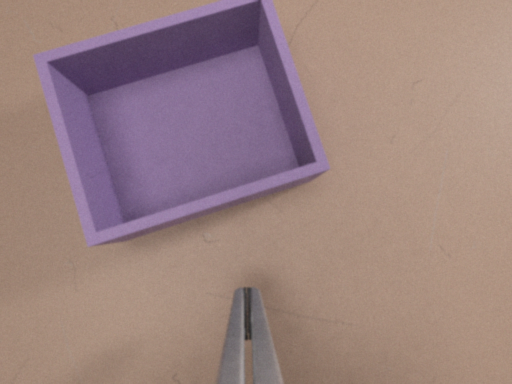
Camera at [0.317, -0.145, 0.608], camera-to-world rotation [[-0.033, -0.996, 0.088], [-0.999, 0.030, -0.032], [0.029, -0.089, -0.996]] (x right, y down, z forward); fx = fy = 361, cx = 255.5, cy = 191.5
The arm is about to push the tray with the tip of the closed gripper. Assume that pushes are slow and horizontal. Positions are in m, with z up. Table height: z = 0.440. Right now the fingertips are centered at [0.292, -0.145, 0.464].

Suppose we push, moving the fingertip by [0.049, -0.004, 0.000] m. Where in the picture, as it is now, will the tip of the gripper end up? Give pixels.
[254, 164]

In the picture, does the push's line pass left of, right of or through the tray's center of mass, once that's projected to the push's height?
Right of it

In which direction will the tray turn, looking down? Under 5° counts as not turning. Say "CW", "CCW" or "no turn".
CCW

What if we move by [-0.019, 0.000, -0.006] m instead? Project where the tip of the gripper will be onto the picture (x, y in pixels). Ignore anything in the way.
[248, 334]

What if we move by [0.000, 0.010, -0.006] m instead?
[221, 288]

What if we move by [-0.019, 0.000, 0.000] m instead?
[248, 340]
